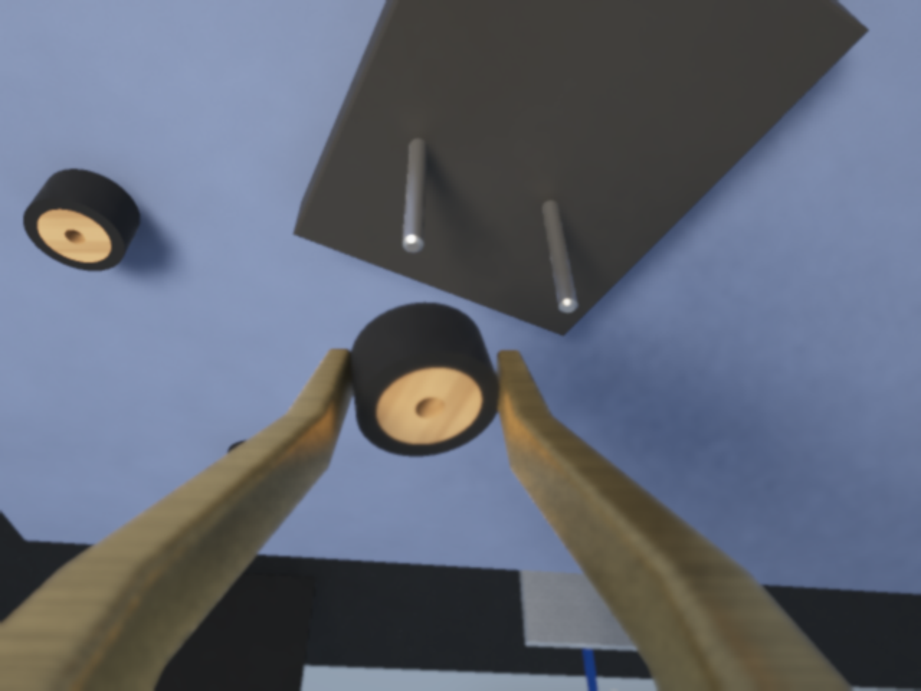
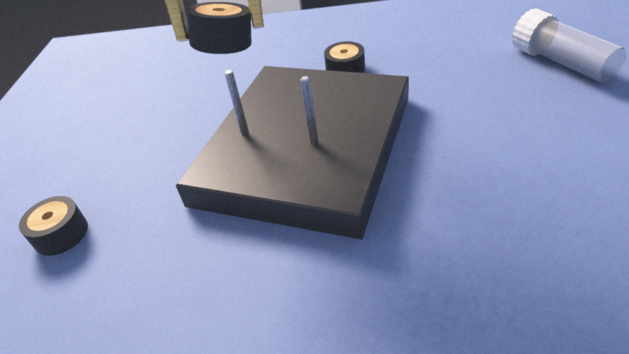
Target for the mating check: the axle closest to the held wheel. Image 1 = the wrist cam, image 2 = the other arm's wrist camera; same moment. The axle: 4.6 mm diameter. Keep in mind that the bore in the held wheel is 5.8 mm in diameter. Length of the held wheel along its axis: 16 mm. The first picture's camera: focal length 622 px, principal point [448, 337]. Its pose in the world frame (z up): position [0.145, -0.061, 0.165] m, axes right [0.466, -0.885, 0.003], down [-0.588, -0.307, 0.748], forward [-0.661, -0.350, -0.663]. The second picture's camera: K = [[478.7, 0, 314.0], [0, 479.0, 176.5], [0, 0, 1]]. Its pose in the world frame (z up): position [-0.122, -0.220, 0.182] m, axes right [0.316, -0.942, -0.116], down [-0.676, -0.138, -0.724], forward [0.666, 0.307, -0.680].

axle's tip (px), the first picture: [412, 246]
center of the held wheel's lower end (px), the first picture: [417, 354]
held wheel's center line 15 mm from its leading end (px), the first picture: [429, 404]
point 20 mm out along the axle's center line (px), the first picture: [409, 312]
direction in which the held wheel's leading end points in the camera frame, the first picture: [-0.19, -0.63, 0.76]
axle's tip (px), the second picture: [228, 71]
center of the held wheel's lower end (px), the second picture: [220, 44]
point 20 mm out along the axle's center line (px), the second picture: [218, 35]
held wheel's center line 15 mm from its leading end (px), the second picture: [218, 11]
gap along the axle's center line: 21 mm
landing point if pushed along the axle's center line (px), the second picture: [231, 83]
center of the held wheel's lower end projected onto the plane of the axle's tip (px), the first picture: [420, 285]
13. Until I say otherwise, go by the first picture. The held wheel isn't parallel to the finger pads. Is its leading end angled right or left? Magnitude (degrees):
left, 11 deg
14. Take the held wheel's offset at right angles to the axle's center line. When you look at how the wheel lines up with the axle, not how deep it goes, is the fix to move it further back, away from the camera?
No
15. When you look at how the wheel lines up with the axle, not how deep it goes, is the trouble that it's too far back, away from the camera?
Yes
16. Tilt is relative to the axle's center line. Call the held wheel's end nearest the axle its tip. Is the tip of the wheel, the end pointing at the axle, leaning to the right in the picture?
No
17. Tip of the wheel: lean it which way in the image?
Right
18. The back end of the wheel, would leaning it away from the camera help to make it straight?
Yes
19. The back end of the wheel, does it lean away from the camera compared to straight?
No
